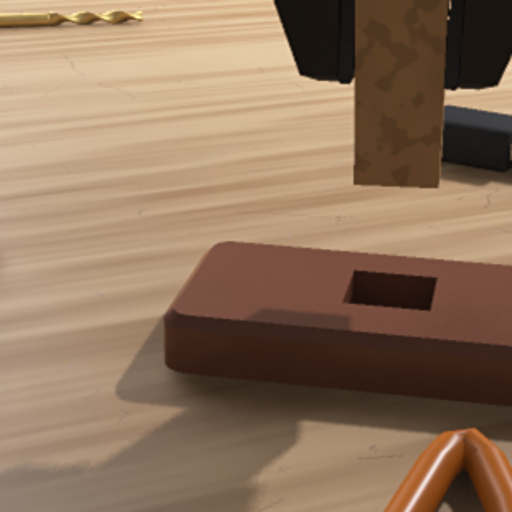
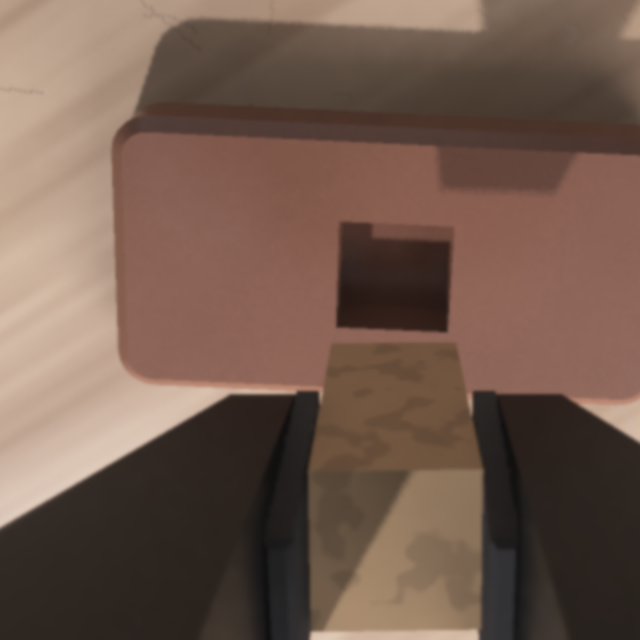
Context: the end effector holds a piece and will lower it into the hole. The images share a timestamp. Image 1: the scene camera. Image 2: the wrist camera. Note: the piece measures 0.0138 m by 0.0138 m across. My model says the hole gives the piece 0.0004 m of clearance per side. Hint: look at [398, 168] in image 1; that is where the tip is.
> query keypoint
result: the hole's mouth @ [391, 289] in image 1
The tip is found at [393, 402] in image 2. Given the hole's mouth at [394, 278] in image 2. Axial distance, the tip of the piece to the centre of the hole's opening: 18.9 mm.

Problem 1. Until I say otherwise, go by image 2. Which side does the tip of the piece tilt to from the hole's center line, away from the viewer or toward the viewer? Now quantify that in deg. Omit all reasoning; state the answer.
7.4° away
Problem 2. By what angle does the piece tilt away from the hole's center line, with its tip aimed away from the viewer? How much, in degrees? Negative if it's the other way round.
7.4
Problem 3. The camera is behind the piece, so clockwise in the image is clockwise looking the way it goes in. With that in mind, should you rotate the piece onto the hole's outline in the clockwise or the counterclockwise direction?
Rotate it in the clockwise direction.
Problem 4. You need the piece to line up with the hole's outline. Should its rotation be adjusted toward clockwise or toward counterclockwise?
It should be adjusted toward clockwise.
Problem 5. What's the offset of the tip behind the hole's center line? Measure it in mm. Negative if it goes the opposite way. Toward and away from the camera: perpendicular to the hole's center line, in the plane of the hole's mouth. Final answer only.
7
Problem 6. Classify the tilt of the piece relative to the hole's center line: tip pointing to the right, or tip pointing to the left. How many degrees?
1.0° left
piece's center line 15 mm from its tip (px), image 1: [401, 82]
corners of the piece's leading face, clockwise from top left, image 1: [361, 149], [441, 153], [438, 188], [353, 185]
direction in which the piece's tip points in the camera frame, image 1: [0.01, 0.82, 0.58]
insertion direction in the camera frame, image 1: [-0.03, 0.88, 0.47]
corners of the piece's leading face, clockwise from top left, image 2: [331, 343], [456, 342], [455, 460], [332, 461]
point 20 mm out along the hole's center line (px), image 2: [391, 347]
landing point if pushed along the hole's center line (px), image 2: [396, 329]
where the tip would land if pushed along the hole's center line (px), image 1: [392, 273]
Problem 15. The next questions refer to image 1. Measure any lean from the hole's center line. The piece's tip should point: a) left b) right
a
